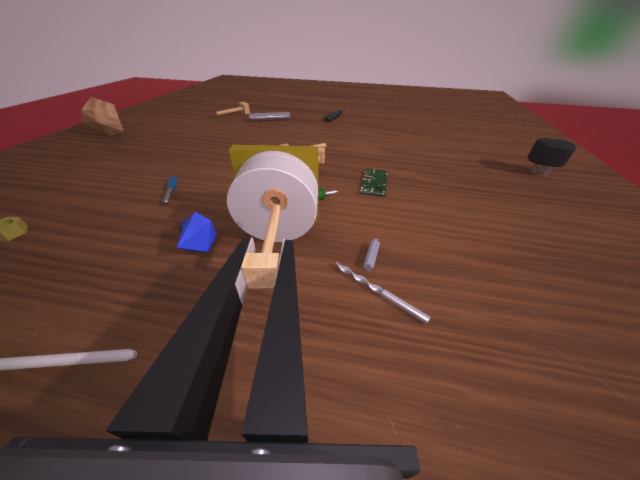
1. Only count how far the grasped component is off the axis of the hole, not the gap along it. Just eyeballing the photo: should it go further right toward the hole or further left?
It should go further left.

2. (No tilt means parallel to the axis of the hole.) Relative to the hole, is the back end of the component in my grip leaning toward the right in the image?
Yes

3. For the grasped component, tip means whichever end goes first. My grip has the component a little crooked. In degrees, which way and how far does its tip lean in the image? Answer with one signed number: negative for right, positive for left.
1.8°

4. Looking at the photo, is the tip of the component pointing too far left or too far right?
It's pointing too far left.

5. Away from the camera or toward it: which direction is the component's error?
Toward the camera.
